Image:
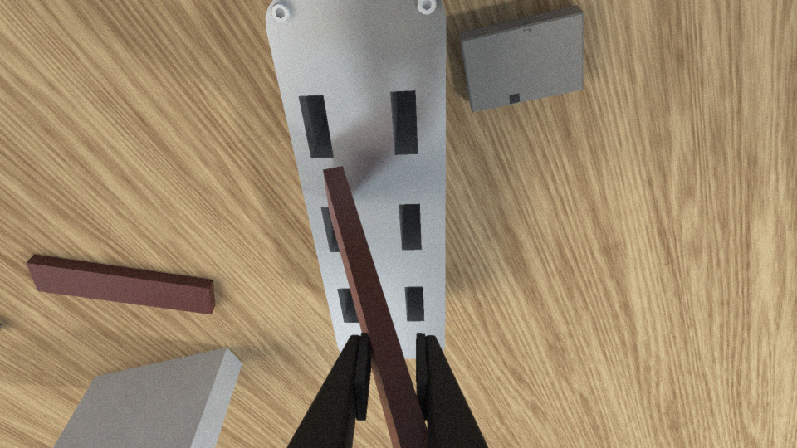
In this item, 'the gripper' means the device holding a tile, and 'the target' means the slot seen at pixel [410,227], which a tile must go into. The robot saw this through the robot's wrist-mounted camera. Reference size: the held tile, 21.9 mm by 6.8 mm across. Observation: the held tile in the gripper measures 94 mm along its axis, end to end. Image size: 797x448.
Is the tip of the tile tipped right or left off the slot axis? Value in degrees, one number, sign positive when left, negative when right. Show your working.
Tip at (335, 189)
50 mm back along its center line: (371, 311)
If it were straight, that would be at (312, 295)
The difference has a component of 58.8 px right
At about 3.6 px/mm, that's 58.8 / 3.6 = 16.3 mm
Its rear end leans asin(16.3 / 50) = 19° that way, so its tip points left
=> 19

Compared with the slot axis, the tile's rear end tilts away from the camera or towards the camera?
Away

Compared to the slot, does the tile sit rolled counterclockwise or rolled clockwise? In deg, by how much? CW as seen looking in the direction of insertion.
3° clockwise

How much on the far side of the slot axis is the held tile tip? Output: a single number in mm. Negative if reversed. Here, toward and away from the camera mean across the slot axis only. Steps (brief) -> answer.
Tip at (335, 189), slot at (410, 227)
Gap along the axis ≈ 6.7 mm
Pushed straight in, it lands at (337, 179)
Its miss has a component of 40.9 px towards the camera
Scale that way ≈ 2.13 px/mm
Offset = 40.9 / 2.13 = 19.2 mm
=> -19.2

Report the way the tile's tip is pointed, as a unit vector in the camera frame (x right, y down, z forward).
[-0.29, -0.74, 0.61]
